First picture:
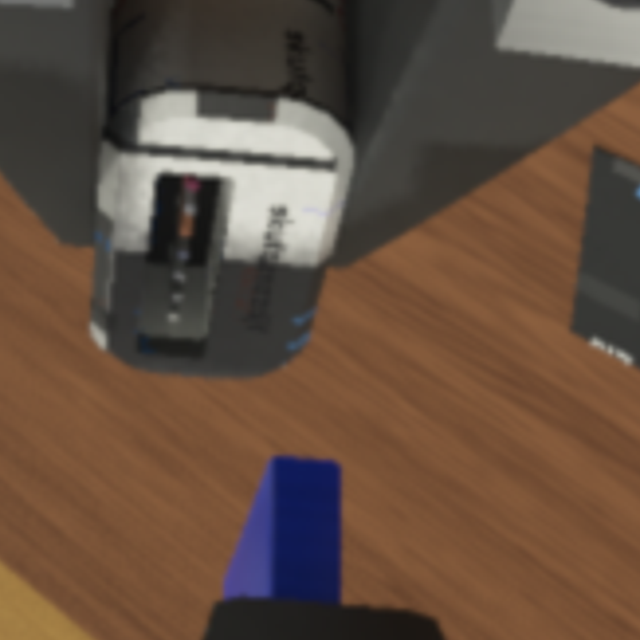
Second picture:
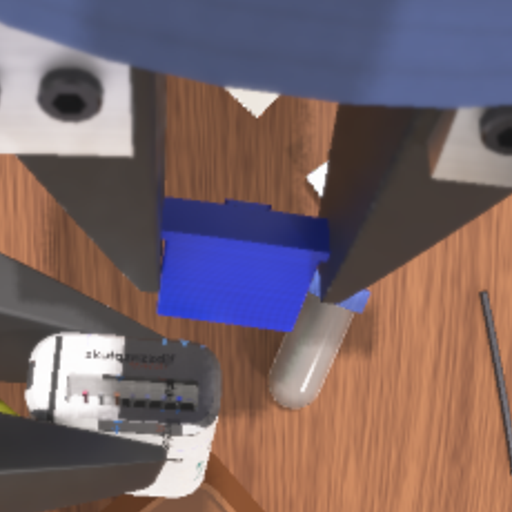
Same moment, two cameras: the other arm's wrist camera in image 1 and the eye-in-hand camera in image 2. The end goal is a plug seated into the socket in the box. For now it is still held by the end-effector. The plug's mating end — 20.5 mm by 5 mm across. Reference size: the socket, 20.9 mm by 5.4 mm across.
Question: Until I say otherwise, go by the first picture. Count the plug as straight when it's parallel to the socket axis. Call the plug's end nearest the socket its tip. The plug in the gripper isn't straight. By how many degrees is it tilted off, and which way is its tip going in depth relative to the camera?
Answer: 2°, tip toward the camera
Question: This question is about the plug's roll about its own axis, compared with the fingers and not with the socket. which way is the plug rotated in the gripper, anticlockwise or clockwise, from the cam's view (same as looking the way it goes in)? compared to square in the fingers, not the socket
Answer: clockwise
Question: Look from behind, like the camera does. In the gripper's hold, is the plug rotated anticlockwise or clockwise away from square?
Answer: It's rotated clockwise by 3 degrees.
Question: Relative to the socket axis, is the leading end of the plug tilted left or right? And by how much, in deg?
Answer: 0°
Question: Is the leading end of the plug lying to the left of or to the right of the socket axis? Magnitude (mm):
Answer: 7.3 mm right
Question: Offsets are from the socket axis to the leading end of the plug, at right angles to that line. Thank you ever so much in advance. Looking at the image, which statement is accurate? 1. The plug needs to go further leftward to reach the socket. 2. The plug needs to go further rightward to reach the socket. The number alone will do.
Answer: 1
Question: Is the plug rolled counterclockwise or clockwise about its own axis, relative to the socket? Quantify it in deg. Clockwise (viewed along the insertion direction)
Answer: 3° clockwise
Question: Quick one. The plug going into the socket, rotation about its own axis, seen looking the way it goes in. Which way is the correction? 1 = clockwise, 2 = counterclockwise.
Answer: 2
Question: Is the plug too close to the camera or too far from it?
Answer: Too far
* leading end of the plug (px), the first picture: [278, 524]
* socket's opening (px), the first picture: [182, 271]
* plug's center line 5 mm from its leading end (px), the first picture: [277, 585]
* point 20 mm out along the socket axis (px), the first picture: [173, 515]
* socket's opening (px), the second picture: [132, 391]
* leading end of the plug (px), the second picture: [225, 309]
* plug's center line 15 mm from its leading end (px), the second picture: [239, 254]
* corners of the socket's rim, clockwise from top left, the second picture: [67, 371], [199, 380], [197, 411], [64, 402]
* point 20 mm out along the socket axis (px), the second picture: [133, 330]
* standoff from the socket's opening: 12.3 mm
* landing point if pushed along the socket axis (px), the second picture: [218, 347]
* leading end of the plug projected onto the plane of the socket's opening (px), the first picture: [278, 386]
